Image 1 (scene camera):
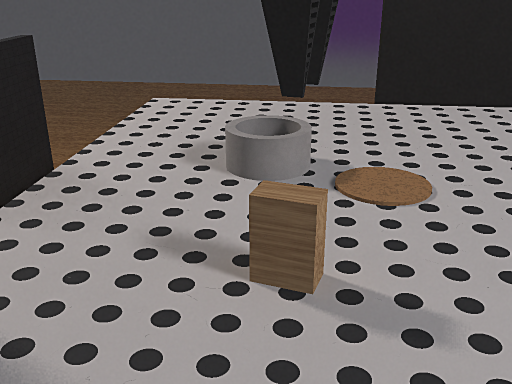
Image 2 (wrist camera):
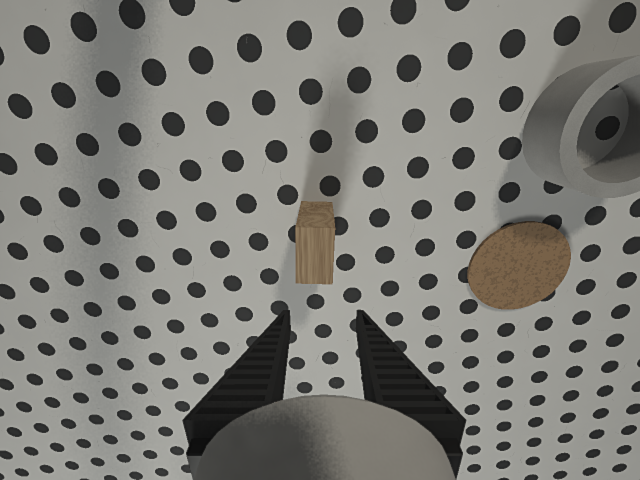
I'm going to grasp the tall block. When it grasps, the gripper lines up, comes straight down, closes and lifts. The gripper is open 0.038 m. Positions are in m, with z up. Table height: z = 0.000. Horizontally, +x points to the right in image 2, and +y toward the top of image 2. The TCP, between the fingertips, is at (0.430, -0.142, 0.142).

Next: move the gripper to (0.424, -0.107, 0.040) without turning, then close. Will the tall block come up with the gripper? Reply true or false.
true
